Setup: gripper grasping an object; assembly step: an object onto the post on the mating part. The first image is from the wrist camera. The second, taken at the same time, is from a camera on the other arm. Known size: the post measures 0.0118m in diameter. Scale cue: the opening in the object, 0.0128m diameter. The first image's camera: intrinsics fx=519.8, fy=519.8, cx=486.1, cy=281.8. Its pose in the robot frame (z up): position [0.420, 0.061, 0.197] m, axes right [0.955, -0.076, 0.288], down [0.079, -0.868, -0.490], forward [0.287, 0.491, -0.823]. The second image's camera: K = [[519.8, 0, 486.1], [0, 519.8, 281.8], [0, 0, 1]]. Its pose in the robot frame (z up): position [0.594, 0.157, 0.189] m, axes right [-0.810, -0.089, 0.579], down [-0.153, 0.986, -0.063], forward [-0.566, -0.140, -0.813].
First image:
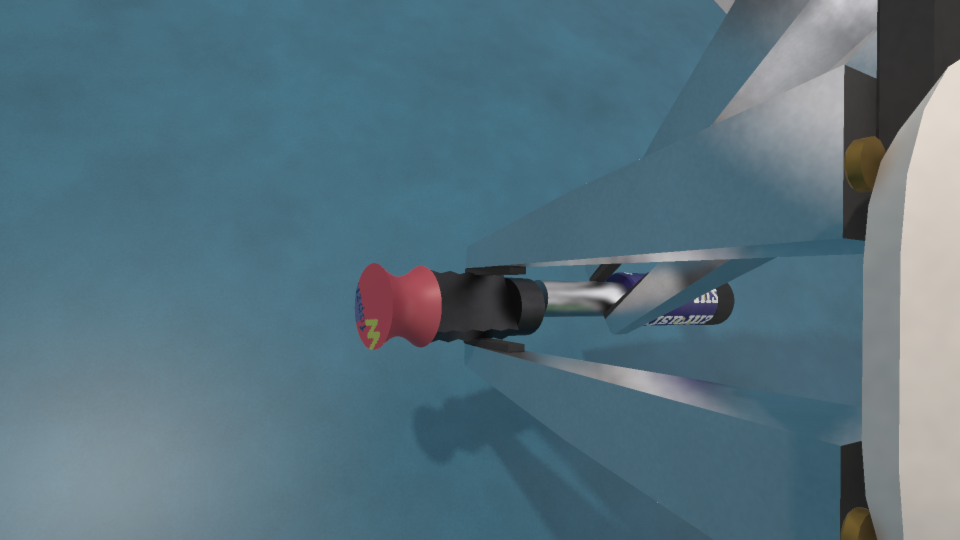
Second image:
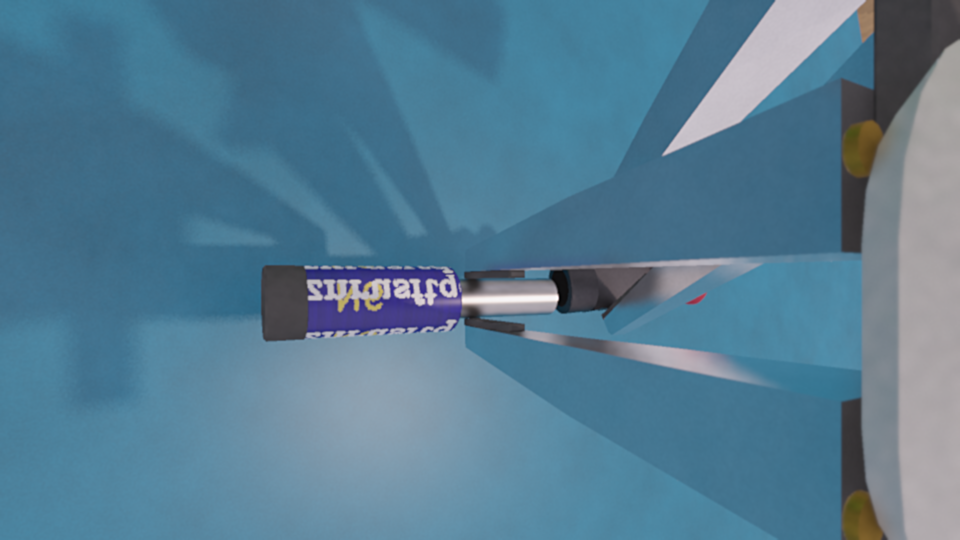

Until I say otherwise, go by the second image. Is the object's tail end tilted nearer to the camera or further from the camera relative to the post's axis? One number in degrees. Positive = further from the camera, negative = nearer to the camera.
-8
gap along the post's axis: 5.1 mm
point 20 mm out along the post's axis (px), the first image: x=481, y=297
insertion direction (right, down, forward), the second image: [-0.90, 0.01, -0.44]
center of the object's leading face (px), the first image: x=525, y=306
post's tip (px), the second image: x=547, y=296
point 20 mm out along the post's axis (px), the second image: x=596, y=295

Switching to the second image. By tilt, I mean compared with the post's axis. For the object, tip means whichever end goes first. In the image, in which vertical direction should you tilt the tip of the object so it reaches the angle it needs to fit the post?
Up

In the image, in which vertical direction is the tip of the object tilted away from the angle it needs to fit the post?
Down
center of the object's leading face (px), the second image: x=559, y=287
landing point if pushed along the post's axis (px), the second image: x=546, y=287
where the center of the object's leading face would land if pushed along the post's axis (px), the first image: x=539, y=306
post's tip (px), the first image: x=537, y=298
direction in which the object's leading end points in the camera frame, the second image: [-0.94, 0.09, -0.32]
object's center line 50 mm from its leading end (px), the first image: x=377, y=306
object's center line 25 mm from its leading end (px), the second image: x=625, y=280

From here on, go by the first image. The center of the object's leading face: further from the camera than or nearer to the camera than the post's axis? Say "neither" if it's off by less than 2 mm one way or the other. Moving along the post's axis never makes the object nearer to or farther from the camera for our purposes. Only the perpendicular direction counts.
neither

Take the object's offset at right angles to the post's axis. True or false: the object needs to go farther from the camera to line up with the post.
True
